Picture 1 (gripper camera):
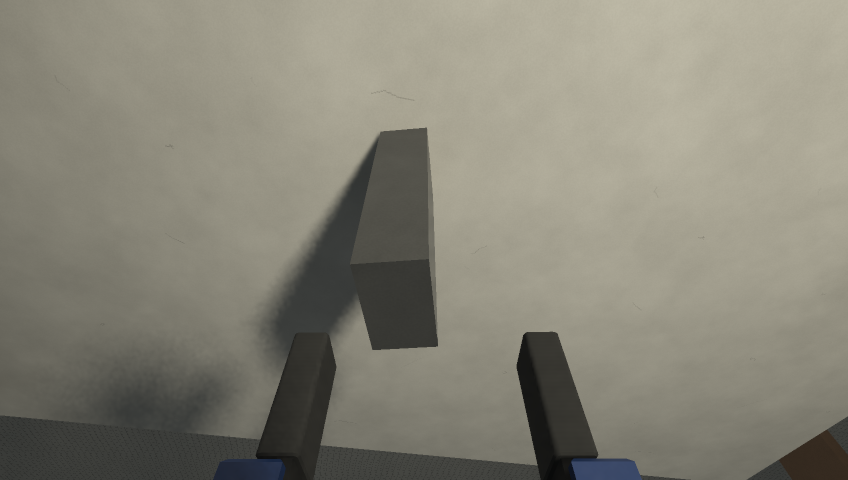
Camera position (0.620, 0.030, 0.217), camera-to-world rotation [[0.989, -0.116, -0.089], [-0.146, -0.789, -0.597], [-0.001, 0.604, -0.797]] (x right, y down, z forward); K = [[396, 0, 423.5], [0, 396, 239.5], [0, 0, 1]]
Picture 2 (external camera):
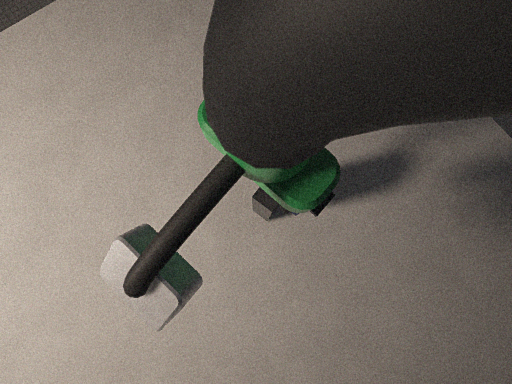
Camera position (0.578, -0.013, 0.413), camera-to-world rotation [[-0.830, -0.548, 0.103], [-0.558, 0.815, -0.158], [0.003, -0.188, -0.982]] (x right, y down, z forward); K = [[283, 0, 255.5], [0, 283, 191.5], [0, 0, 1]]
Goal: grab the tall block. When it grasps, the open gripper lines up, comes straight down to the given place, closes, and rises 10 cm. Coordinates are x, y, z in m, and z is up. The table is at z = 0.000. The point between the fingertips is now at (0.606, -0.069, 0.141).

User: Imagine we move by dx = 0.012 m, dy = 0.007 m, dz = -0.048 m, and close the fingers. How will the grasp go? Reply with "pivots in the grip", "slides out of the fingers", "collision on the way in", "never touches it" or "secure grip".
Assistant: collision on the way in

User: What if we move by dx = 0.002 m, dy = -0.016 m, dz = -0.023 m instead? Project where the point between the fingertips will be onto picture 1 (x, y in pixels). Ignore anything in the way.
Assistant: (437, 326)

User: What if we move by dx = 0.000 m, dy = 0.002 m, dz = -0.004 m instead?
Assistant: (425, 333)

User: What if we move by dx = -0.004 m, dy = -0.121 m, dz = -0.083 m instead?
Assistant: (446, 360)

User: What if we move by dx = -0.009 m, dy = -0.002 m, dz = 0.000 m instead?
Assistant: (398, 357)
